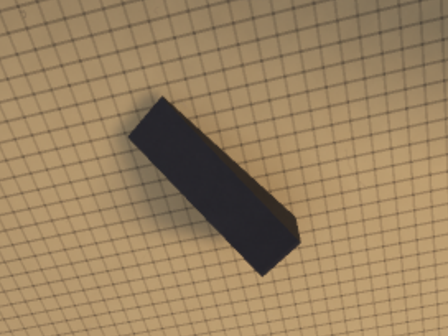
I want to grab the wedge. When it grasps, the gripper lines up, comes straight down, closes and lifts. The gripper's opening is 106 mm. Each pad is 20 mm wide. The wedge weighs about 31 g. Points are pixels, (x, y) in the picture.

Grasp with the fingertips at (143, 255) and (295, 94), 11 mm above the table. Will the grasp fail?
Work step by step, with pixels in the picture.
Way in: clear.
The fingers overlap it by 7 mm from their tips.
Width at the pads: 24 mm
Once gripped, the pads press on it head-on.
Weight: about 31 g
Center of mass: (232, 200), 13 mm horizontally from the middle of where it's gripped
The pads can hold that.
Answer: No.
